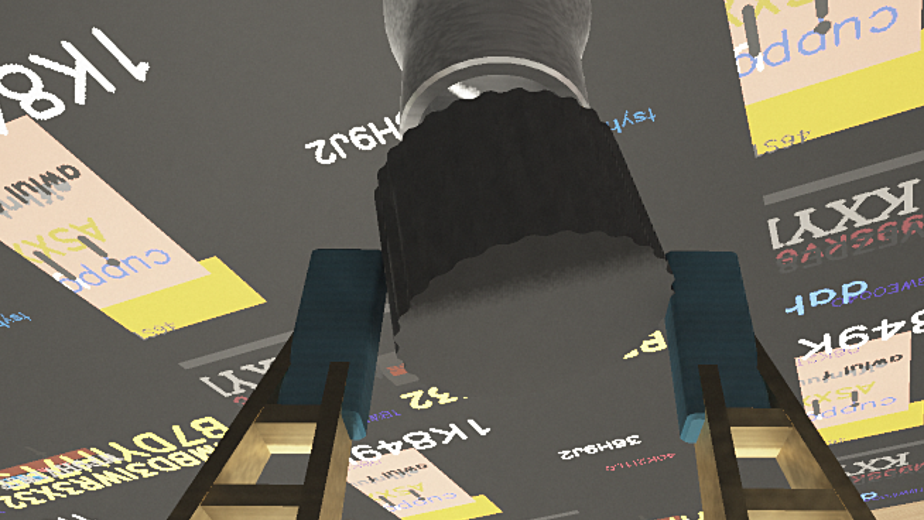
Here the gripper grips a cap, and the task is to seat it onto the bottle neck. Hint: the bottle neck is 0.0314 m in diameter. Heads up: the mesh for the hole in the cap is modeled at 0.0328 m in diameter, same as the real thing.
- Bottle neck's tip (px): (496, 138)
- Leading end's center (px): (499, 187)
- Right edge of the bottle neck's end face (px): (588, 132)
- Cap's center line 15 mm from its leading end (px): (520, 263)
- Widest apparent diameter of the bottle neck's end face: 185 px
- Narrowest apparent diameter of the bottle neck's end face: 138 px
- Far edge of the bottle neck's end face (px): (500, 201)
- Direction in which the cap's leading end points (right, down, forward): [-0.21, -0.76, 0.61]
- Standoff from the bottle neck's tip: 12.6 mm
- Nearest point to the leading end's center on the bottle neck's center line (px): (500, 194)
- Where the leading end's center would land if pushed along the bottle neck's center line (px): (495, 131)
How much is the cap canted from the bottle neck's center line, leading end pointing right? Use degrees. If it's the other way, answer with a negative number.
-8
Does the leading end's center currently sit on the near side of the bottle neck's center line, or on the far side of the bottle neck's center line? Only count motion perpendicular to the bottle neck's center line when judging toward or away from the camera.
Near side
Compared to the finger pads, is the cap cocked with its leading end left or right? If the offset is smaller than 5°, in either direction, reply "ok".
Left
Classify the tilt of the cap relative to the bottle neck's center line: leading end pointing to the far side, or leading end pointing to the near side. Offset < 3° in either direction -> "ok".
ok
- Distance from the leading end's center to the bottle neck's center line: 1.6 mm
